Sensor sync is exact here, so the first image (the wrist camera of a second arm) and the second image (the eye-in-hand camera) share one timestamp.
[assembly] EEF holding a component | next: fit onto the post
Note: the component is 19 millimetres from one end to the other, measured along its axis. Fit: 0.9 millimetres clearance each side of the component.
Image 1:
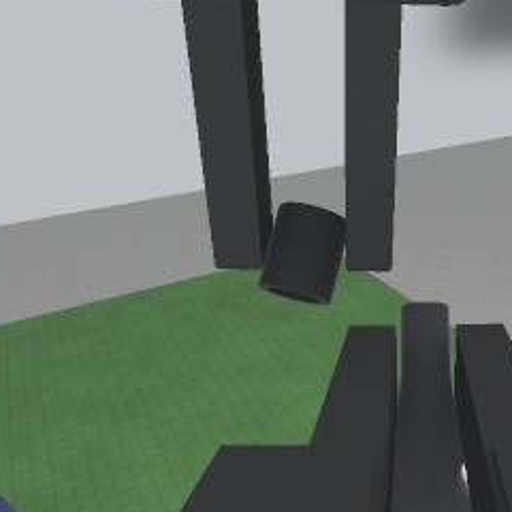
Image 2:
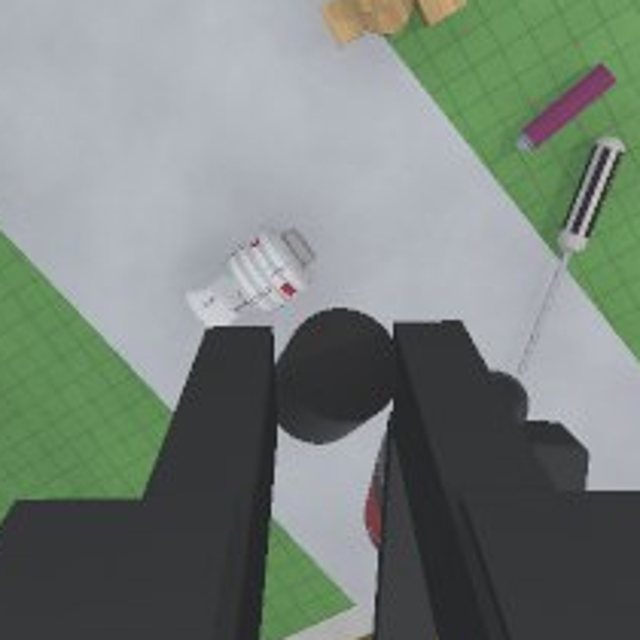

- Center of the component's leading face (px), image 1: x=294, y=295
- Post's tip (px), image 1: x=424, y=306
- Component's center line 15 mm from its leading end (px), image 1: x=310, y=233
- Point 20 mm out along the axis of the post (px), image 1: x=423, y=223
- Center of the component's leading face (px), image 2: x=316, y=393
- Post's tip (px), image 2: x=495, y=401
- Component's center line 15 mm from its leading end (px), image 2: x=337, y=371
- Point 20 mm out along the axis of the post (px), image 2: x=522, y=363
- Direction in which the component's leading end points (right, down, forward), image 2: [-0.16, 0.29, 0.94]
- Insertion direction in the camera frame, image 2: [0.07, 0.35, 0.93]
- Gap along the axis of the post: 2.7 mm
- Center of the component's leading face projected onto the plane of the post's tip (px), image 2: x=316, y=398
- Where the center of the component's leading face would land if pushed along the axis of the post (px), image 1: x=294, y=306

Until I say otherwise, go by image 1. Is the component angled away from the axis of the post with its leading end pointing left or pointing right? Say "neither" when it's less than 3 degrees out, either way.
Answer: Left

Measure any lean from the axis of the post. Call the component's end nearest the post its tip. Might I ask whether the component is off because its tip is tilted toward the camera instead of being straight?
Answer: No

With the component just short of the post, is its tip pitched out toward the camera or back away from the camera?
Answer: Back away from the camera

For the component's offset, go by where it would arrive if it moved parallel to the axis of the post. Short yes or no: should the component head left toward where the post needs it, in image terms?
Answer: No

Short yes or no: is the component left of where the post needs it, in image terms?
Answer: Yes
